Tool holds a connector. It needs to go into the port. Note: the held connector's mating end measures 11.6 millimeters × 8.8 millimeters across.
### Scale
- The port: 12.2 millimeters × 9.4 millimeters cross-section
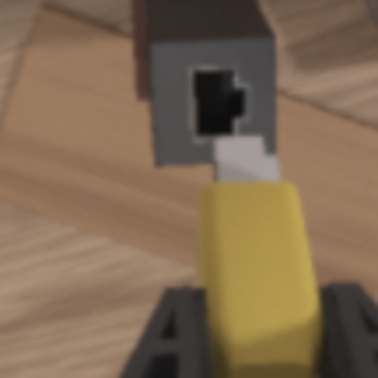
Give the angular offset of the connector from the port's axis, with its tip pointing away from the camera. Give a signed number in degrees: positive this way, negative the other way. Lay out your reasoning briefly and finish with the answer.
If it were straight, the connector would be seen about 19° from end-on
It's seen about 35° from end-on
Its tail end leans 35 - 19 = 16° further from the camera, so its tip points nearer to the camera
Final answer: -16
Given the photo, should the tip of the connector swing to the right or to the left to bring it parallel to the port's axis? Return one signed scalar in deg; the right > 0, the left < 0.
-5
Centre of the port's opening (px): (214, 103)
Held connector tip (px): (237, 170)
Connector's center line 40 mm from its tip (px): (262, 360)
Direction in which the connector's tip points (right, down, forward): [-0.02, -0.65, 0.76]
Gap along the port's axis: 38.0 mm
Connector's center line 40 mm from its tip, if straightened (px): (268, 282)
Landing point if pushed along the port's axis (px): (217, 100)
